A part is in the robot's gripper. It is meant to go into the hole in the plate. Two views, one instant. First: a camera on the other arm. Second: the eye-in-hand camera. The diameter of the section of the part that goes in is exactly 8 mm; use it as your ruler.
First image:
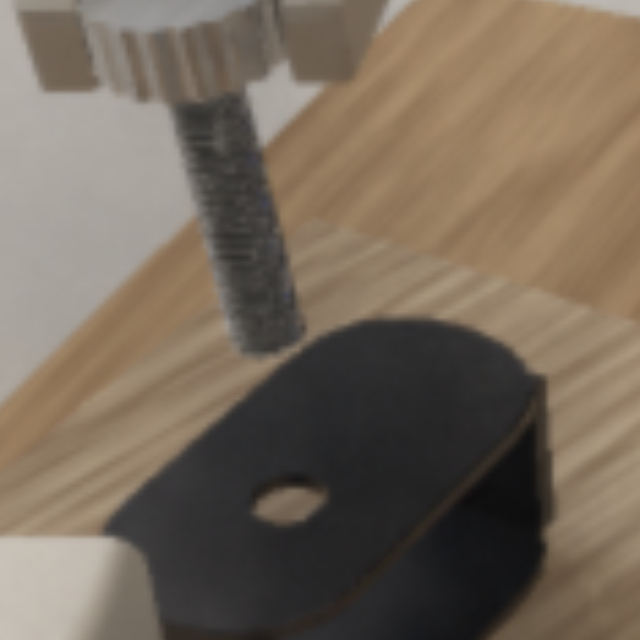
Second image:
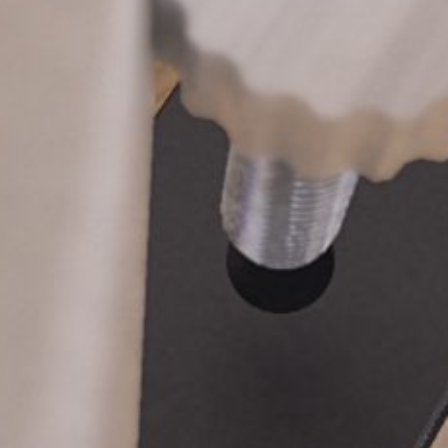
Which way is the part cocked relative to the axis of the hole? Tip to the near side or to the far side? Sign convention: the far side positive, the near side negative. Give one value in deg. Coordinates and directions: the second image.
0
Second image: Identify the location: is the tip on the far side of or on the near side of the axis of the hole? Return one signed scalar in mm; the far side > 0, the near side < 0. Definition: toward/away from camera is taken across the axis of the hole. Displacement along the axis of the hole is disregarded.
-2.7
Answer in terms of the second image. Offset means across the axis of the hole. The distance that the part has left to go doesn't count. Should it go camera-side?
No.
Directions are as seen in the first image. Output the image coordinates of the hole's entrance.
(288, 498)
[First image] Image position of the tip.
(269, 338)
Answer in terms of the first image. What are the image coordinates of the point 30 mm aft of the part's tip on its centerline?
(206, 92)
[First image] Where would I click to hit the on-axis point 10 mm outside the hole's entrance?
(277, 426)
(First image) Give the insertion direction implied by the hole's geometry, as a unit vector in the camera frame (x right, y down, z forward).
[0.00, 0.76, 0.65]
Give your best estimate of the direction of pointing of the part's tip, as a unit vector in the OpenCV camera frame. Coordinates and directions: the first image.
[0.08, 0.76, 0.65]
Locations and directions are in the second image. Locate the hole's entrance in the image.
(280, 259)
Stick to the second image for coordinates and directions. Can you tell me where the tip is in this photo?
(280, 212)
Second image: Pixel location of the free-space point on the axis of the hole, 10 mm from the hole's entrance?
(281, 218)
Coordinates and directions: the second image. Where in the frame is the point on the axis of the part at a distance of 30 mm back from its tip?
(330, 27)
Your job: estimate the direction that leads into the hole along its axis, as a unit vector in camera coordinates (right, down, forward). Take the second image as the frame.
[0.00, 0.50, 0.87]
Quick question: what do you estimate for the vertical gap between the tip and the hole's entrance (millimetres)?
19.6 mm
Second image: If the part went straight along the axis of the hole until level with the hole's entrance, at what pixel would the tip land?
(279, 294)
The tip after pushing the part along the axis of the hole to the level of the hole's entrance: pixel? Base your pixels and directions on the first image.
(291, 482)
